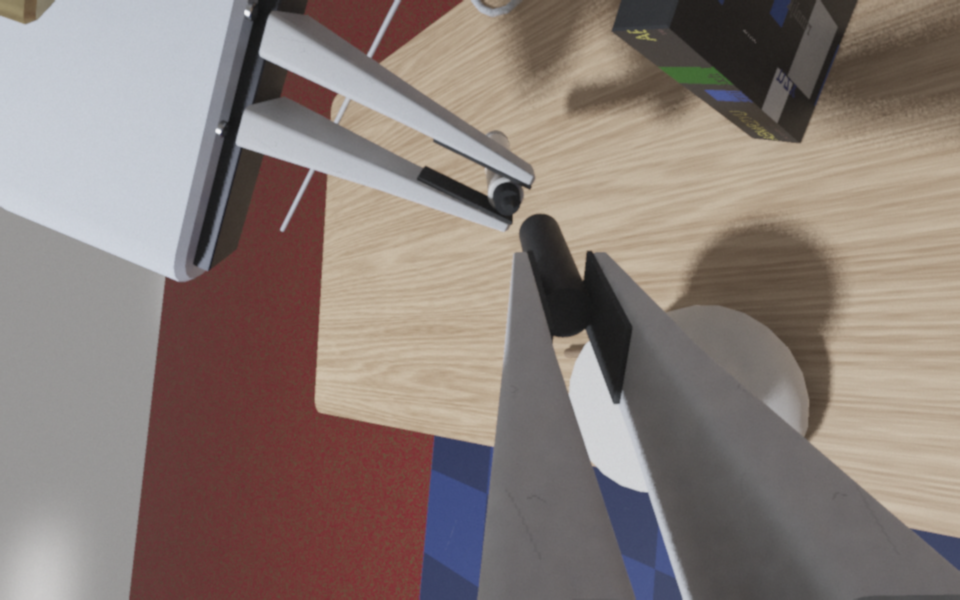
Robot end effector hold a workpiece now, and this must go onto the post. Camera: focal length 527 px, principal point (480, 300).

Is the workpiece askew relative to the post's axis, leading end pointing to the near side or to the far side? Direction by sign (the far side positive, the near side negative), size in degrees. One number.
0

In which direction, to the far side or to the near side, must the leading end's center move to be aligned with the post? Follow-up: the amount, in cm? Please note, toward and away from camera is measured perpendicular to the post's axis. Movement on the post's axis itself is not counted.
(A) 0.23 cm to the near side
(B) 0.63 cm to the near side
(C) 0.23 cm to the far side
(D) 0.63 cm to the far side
B

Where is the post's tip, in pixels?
(509, 208)

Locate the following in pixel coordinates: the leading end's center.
(539, 232)

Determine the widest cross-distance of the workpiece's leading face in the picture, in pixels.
42 px

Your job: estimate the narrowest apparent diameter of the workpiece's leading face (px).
38 px

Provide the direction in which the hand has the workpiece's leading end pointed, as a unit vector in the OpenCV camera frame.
[-0.02, -0.47, 0.88]

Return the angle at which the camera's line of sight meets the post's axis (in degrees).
19 deg

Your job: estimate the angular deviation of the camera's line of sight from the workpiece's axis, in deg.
22 deg

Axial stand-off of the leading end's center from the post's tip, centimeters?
0.97 cm

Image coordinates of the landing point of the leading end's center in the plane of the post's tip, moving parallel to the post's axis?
(535, 221)

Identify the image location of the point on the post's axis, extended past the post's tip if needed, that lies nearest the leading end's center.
(511, 219)

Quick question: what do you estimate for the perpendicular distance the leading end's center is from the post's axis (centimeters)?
0.93 cm
